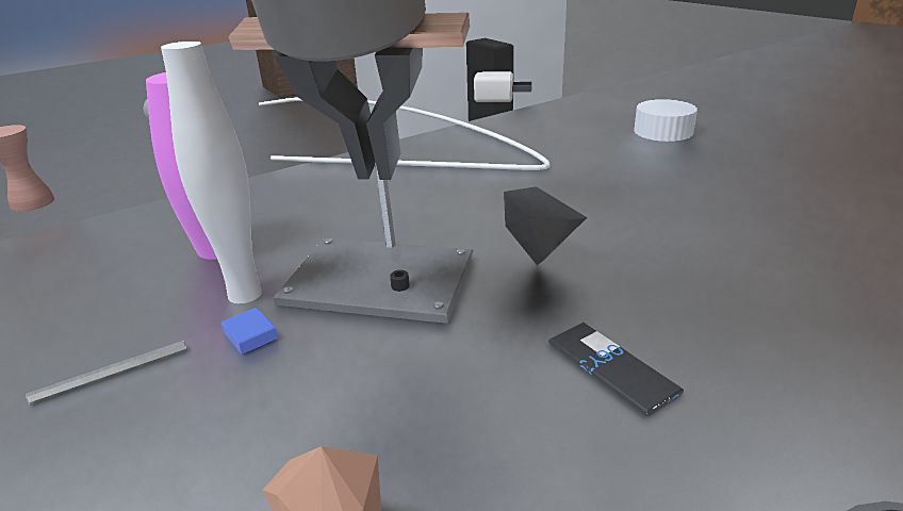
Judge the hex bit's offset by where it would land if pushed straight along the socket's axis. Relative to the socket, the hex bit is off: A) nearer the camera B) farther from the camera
B
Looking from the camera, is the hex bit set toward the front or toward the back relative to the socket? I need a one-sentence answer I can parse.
It is set toward the back.
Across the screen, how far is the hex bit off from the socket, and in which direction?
2.5 mm to the left
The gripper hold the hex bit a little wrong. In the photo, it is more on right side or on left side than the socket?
Left side
